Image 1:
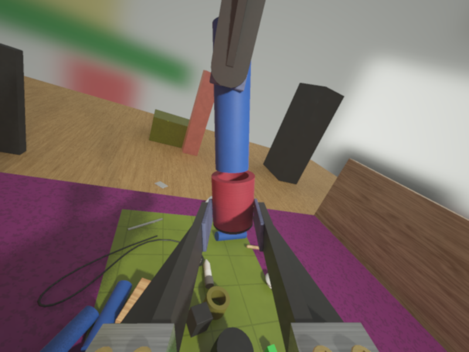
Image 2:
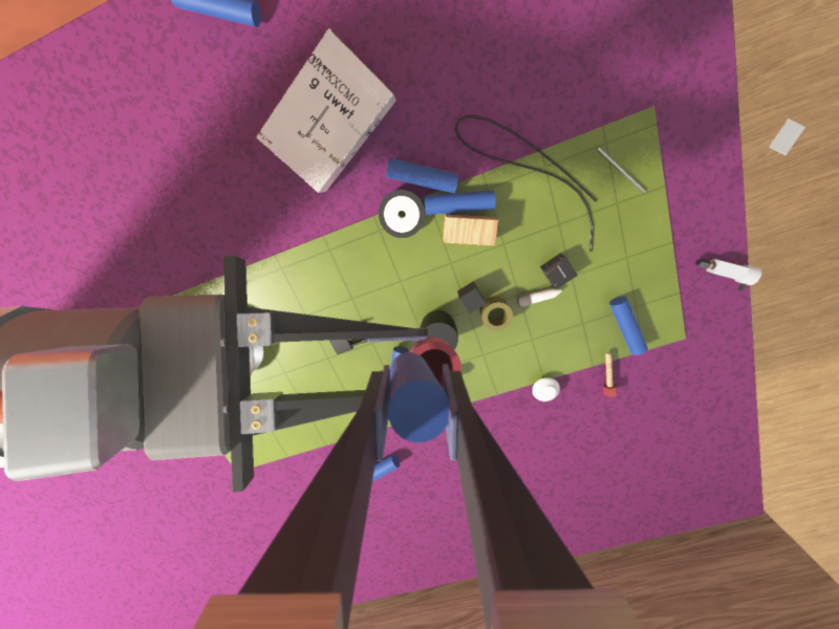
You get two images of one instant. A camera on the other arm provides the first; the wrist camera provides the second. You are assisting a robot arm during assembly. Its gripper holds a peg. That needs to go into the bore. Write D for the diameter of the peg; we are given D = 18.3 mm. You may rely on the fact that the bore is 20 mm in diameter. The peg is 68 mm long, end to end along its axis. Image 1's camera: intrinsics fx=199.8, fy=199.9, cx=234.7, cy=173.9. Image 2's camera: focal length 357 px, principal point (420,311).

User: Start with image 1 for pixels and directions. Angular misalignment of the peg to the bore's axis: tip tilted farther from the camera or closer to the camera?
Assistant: closer
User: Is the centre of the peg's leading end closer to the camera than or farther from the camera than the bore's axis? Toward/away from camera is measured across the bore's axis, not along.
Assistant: closer
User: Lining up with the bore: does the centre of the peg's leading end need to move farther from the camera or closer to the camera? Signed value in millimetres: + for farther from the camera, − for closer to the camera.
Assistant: 13
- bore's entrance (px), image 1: (233,175)
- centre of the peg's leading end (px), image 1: (231,168)
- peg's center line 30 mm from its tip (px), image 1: (232,111)
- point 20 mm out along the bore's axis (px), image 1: (233,143)
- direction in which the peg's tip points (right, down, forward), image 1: [-0.01, 0.96, 0.28]
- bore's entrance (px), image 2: (434,368)
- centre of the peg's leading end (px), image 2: (408,371)
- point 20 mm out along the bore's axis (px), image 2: (436,375)
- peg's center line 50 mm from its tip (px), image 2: (415,396)
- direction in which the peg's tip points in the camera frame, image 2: [-0.08, 0.00, 1.00]
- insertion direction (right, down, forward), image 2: [-0.01, -0.01, 1.00]
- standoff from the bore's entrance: 9 mm
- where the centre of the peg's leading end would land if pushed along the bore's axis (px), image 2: (409,368)
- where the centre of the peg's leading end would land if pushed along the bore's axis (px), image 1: (231,182)
